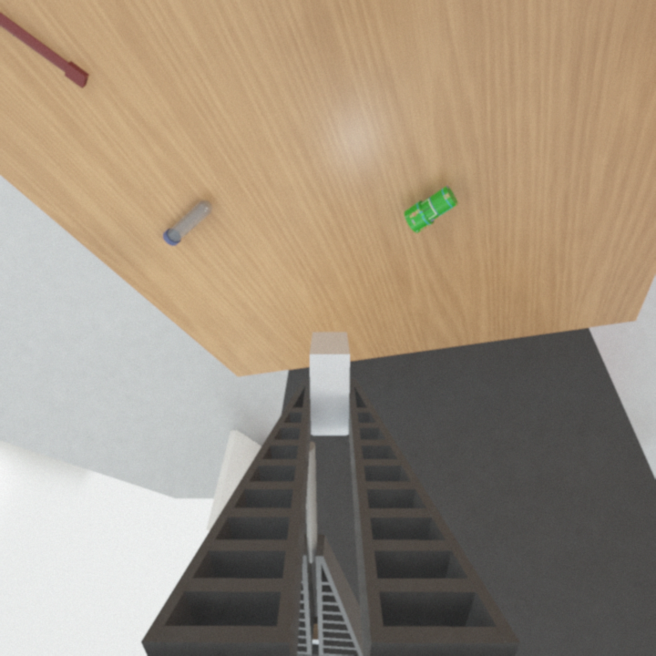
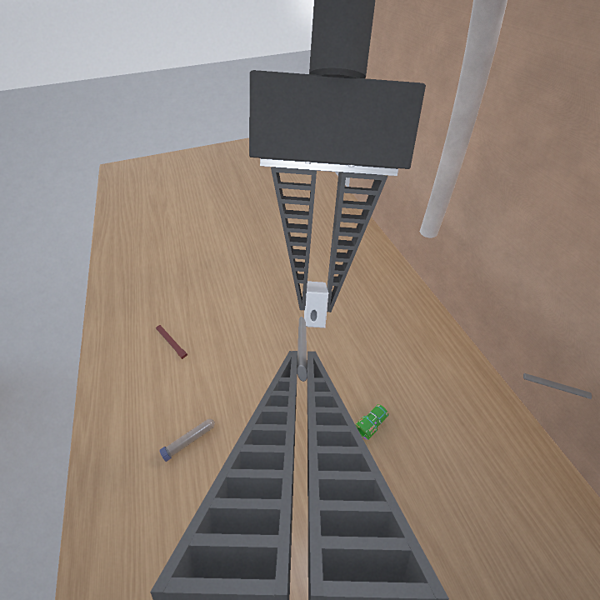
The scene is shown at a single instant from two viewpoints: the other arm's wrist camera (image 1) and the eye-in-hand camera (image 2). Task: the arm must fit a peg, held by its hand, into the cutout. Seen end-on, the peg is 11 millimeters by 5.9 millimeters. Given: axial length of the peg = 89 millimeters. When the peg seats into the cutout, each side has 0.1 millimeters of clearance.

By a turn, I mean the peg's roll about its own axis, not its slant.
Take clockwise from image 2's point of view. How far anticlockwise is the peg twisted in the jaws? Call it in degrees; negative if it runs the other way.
+12

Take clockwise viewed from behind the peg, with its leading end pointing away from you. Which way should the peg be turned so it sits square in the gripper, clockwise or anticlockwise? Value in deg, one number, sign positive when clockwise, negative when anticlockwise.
+12
